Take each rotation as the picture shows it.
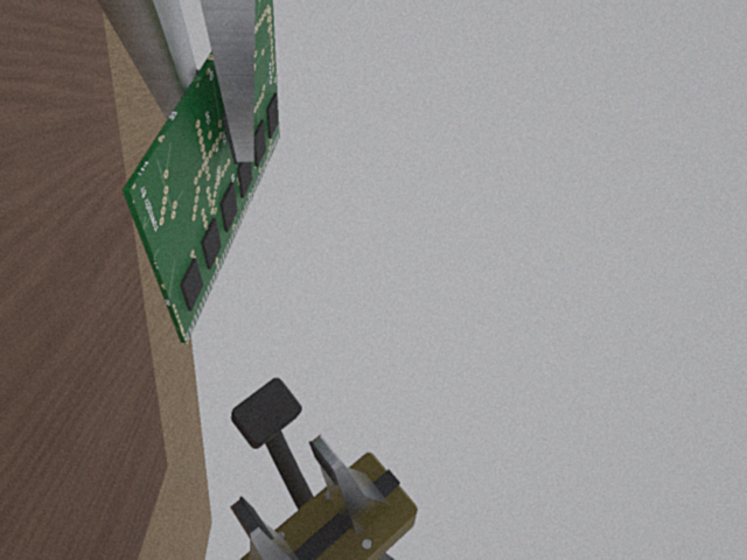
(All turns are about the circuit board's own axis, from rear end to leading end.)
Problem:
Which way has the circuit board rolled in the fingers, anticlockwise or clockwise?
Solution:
Clockwise
